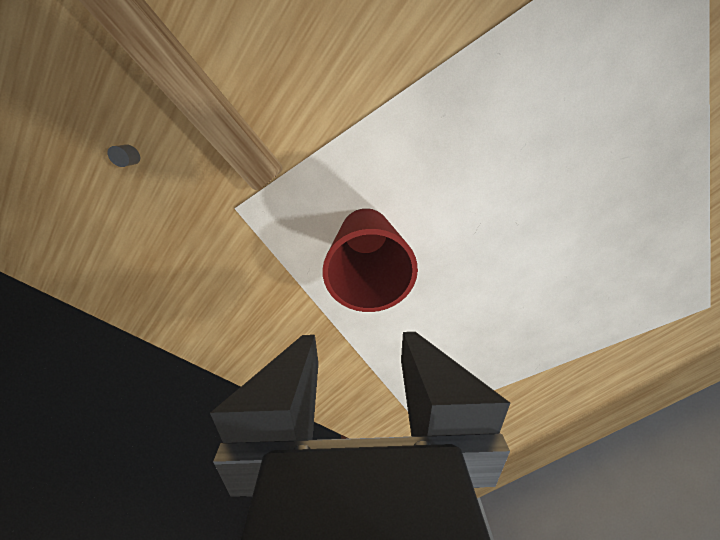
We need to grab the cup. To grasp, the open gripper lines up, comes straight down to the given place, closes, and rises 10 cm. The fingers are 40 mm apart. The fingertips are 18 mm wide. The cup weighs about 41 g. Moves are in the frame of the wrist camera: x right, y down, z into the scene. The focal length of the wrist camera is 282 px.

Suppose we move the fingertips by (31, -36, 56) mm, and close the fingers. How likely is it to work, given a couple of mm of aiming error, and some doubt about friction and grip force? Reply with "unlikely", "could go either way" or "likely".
likely

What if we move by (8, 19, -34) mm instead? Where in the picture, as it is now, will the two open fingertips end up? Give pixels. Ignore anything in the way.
(324, 431) and (438, 427)

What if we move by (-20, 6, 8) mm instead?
(279, 357) and (359, 355)

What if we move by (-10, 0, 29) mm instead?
(306, 334) and (376, 332)

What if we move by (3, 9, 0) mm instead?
(324, 369) and (409, 366)

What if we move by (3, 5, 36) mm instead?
(331, 341) and (398, 339)

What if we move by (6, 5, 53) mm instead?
(337, 334) and (398, 332)

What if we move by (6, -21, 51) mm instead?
(337, 295) and (399, 293)

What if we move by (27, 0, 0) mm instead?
(373, 349) and (458, 346)
